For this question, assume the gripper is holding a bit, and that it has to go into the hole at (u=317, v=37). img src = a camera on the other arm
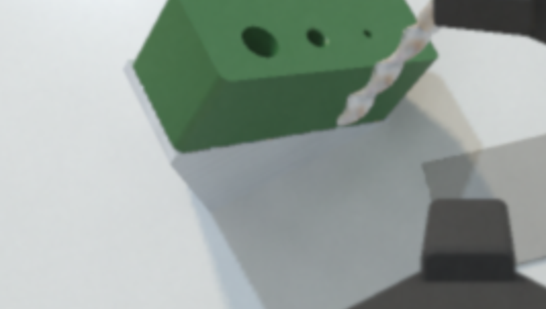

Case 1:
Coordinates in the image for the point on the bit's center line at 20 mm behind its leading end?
[383, 74]

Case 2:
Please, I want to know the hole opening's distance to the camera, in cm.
25.6 cm

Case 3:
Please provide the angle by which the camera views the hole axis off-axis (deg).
51.0°

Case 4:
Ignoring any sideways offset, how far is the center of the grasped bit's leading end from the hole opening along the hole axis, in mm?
10 mm

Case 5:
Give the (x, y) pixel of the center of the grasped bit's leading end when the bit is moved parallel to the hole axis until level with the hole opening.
[324, 144]

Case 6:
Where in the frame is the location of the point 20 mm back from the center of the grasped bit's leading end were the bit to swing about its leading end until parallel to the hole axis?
[387, 66]

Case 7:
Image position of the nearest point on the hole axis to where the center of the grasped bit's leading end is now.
[335, 11]

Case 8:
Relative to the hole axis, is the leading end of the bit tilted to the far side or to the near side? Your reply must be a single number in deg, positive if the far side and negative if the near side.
8.6

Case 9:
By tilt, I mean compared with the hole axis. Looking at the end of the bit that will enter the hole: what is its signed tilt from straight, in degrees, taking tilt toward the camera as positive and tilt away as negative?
-8.6°

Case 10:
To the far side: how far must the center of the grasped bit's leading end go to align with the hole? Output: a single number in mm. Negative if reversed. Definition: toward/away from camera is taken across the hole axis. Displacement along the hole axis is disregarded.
31

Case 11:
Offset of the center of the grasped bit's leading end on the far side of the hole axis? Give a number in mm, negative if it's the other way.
-31
